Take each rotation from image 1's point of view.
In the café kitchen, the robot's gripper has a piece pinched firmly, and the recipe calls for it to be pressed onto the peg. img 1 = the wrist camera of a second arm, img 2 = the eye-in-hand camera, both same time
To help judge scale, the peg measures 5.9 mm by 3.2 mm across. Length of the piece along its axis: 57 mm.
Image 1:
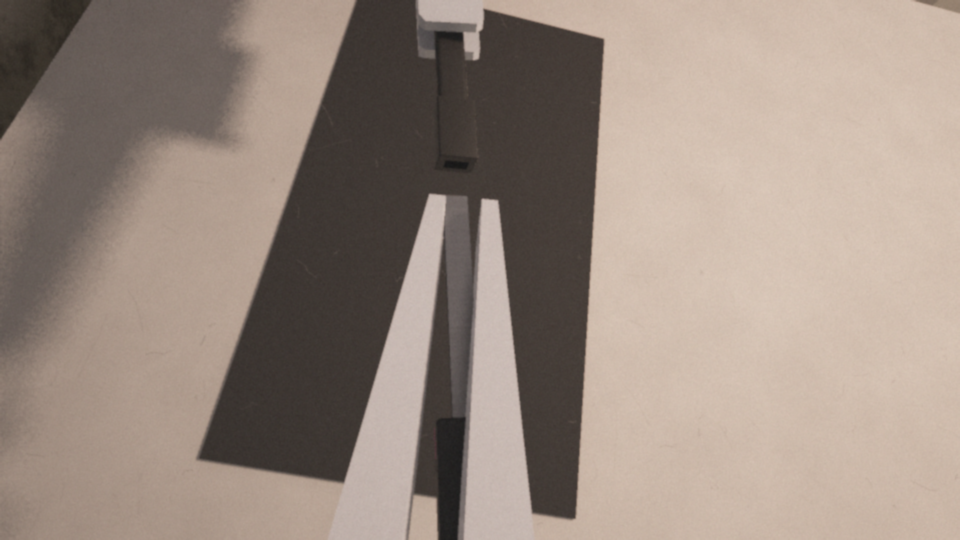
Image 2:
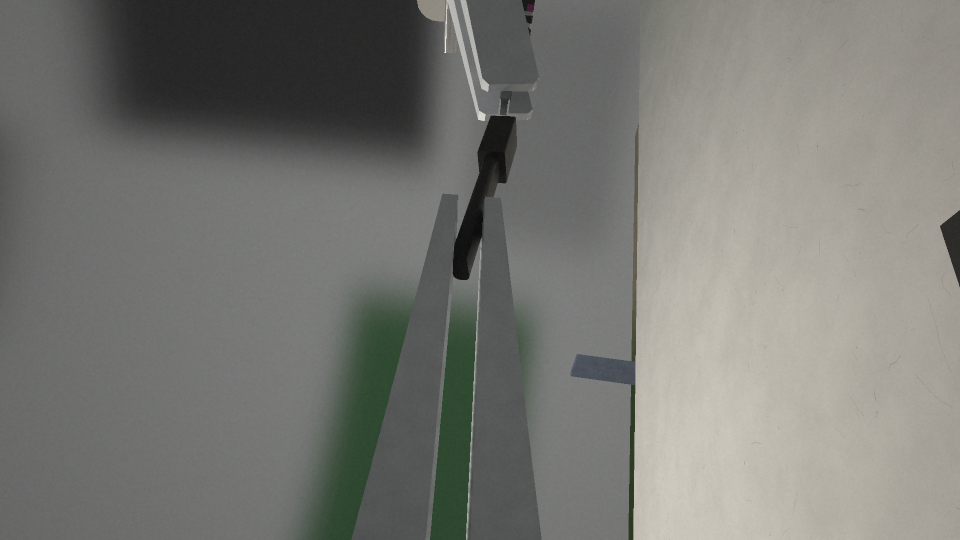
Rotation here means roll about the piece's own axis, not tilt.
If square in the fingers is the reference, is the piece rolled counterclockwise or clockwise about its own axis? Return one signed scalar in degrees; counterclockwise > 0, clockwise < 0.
-9
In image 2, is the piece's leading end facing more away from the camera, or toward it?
away
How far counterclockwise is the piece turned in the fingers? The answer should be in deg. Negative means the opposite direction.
-9
